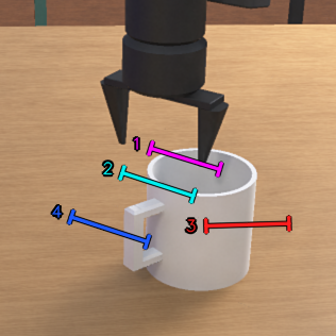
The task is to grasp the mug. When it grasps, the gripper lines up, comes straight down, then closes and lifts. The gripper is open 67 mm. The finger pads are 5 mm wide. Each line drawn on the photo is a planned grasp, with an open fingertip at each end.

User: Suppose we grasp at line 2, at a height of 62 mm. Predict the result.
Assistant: It's held firmly, and lifts cleanly.
